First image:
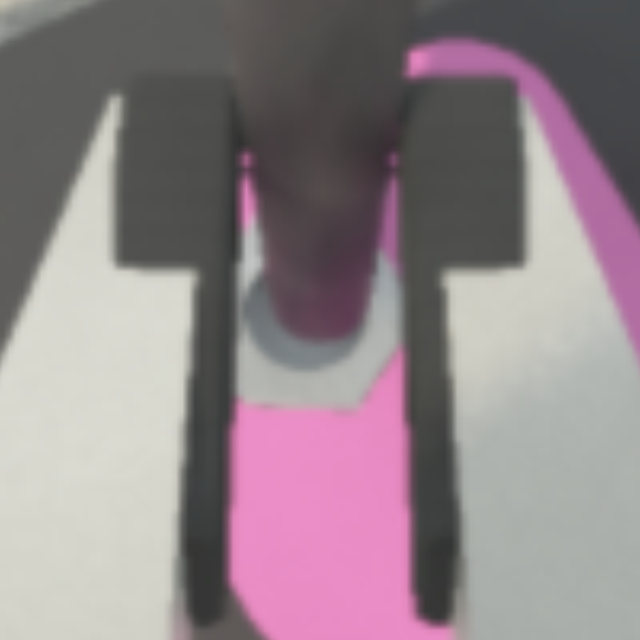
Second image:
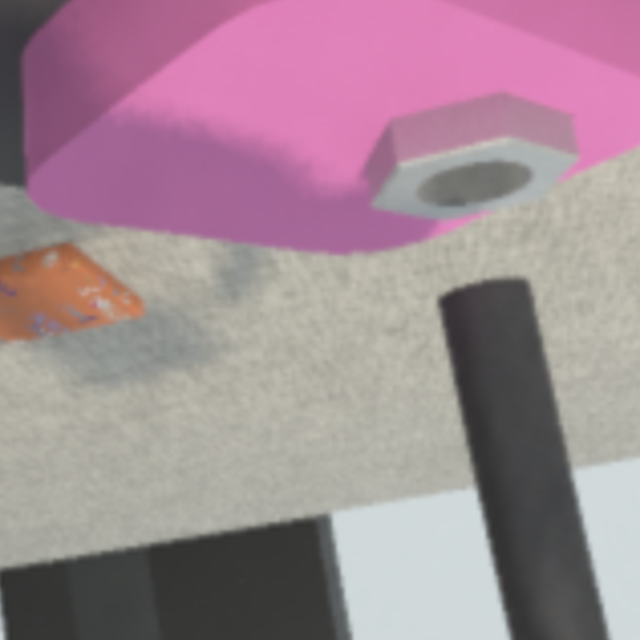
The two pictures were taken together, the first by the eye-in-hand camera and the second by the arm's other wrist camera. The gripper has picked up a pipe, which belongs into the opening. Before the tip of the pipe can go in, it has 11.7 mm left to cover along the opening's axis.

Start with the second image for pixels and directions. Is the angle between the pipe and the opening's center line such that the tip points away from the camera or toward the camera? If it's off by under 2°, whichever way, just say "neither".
neither
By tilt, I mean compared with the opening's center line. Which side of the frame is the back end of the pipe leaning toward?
Right
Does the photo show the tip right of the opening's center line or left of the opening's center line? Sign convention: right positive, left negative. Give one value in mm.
-1.0
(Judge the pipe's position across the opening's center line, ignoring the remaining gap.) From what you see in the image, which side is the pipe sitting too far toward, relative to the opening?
The left
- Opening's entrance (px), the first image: [306, 311]
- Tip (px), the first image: [319, 294]
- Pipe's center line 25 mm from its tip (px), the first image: [319, 250]
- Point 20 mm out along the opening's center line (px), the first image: [311, 284]
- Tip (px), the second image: [484, 292]
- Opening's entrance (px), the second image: [474, 184]
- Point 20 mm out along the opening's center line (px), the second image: [507, 366]
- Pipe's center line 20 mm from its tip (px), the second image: [524, 481]
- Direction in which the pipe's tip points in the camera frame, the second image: [-0.22, -0.96, 0.14]
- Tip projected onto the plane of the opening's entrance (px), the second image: [465, 187]
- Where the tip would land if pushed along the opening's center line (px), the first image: [316, 309]
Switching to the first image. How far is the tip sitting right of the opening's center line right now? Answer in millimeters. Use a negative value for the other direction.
+1.0
